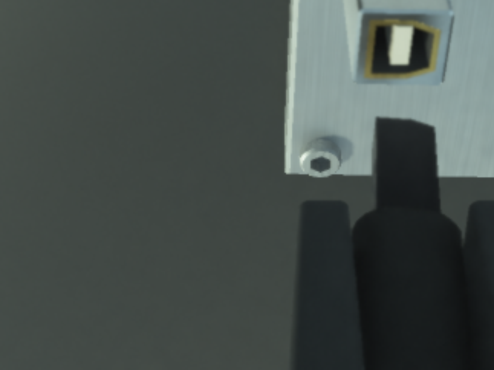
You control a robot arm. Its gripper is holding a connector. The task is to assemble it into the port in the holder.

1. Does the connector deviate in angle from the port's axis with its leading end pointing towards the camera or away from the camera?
Towards
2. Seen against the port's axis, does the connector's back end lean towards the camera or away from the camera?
Away
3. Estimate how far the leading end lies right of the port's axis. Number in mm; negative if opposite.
-2
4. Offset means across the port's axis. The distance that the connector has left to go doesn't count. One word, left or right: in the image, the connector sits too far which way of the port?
left
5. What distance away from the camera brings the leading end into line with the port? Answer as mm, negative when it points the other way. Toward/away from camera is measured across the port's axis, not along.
-7
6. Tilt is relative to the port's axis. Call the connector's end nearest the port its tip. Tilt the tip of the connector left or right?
Left
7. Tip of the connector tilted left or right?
Right
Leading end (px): (402,135)
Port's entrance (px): (402,50)
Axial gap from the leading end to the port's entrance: 7 mm
